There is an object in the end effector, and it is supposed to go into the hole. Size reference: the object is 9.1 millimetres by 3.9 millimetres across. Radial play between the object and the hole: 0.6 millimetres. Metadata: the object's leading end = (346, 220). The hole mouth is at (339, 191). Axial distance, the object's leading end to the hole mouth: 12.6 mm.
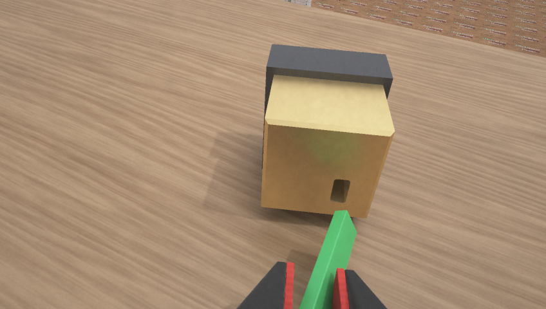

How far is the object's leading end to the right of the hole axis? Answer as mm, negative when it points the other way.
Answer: +1.5

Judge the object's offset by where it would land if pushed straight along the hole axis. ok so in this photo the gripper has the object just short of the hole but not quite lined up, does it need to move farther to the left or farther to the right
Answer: farther to the left

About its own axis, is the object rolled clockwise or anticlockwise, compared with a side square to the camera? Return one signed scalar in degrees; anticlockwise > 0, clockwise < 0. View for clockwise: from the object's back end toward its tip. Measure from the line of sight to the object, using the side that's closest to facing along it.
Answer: +32

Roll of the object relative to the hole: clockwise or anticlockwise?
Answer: anticlockwise

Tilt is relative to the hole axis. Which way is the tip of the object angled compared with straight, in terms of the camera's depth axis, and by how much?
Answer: Away from the camera, 4°

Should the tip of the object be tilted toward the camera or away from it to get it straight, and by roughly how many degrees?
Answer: Toward the camera, 4°

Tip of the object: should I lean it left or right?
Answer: Left.

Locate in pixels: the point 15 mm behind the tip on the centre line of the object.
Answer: (333, 260)

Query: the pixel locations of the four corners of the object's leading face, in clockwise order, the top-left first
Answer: (337, 210), (346, 209), (355, 230), (346, 230)

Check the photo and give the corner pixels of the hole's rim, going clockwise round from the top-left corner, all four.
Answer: (334, 178), (351, 180), (345, 203), (329, 201)

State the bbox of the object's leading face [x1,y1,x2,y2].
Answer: [337, 209, 355, 230]

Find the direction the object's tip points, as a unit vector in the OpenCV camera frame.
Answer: [0.38, -0.58, 0.72]

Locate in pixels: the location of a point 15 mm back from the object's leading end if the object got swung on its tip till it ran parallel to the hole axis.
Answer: (349, 264)

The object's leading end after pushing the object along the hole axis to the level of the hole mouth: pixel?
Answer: (344, 190)
